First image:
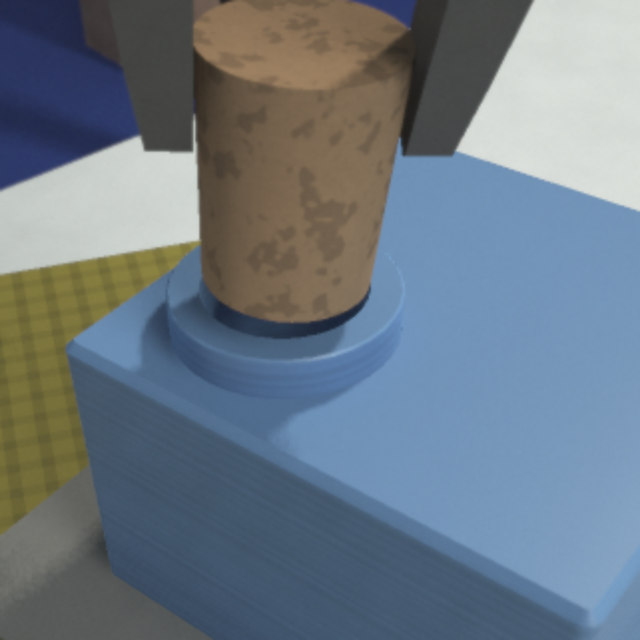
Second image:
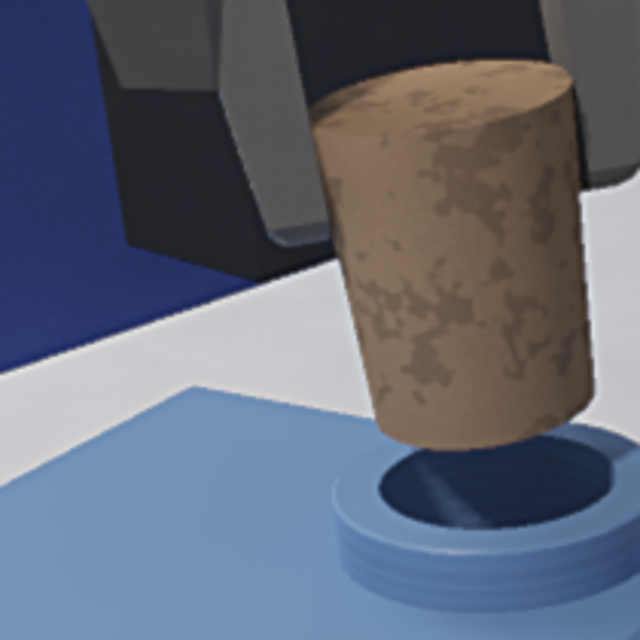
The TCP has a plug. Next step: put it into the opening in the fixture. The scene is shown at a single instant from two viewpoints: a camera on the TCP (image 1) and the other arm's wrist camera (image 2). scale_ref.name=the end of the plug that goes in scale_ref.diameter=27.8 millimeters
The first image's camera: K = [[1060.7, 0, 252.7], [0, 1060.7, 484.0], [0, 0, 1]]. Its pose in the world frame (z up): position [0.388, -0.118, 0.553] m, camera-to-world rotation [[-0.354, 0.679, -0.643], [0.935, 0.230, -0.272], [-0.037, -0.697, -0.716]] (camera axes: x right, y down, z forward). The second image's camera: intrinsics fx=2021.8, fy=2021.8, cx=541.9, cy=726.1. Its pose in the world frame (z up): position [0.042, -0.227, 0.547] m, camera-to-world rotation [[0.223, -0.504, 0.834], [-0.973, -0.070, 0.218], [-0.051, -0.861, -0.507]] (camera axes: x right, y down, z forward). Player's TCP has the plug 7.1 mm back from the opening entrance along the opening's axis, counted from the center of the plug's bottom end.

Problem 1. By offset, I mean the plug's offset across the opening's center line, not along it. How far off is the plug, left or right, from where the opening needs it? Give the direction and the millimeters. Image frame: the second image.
0.8 mm left
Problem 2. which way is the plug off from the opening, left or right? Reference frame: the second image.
left
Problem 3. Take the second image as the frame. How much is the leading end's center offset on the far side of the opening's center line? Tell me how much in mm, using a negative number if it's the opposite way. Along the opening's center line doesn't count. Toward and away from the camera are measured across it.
6.2
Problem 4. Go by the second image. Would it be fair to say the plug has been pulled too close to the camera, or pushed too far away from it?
pushed
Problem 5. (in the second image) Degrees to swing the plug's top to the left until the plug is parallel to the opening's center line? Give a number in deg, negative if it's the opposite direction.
-5
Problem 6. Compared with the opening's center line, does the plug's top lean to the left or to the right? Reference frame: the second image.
Left
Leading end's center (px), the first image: (286, 270)
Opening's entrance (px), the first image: (284, 285)
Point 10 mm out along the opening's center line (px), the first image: (283, 232)
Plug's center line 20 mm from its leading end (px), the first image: (295, 151)
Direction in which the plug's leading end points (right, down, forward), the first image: [-0.04, 0.70, 0.72]
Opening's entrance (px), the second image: (497, 479)
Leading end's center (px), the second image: (485, 403)
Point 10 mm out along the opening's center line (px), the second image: (492, 399)
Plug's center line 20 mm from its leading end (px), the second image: (460, 238)
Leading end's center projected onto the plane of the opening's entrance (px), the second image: (489, 459)
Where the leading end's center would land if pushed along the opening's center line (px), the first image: (286, 308)
